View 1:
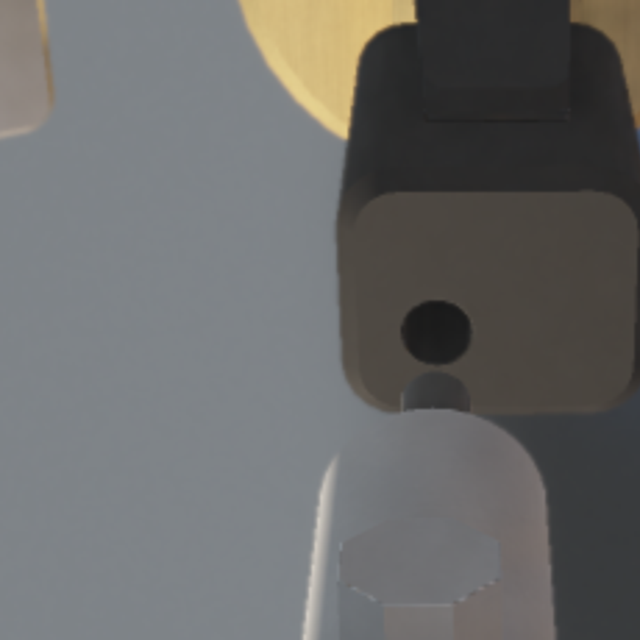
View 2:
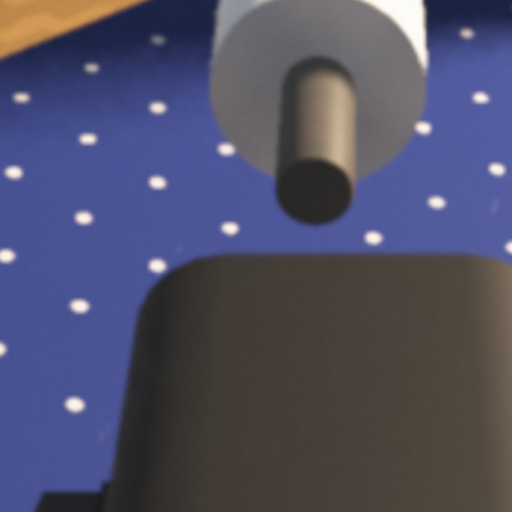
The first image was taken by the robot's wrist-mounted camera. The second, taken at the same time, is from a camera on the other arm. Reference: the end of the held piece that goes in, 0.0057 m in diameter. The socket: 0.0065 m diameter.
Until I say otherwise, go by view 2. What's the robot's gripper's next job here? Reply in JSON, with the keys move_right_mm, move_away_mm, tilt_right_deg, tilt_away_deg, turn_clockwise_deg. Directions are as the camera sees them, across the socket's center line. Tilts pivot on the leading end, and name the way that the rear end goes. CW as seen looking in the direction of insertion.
{"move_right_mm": 5.2, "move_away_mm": -0.1, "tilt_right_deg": 0, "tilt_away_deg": 0, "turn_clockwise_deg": 0}
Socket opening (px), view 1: (437, 332)
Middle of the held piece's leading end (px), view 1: (435, 401)
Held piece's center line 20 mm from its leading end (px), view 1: (432, 530)
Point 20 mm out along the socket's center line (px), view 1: (435, 437)
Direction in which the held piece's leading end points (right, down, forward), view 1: [-0.03, -0.50, 0.87]
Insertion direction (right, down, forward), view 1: [-0.03, -0.50, 0.87]
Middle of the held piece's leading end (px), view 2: (314, 192)
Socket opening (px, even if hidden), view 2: (396, 370)
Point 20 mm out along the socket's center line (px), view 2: (390, 213)
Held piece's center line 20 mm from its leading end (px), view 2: (318, 72)
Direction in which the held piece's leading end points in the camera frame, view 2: [0.00, 0.53, -0.85]
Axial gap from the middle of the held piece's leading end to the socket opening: 23 mm
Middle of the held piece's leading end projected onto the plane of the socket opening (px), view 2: (309, 372)
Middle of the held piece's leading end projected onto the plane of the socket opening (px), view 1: (438, 280)

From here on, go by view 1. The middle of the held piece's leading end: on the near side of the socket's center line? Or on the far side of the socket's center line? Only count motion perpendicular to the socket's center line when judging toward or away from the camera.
Near side

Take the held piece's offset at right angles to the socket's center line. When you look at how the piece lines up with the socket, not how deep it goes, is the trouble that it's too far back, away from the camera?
No
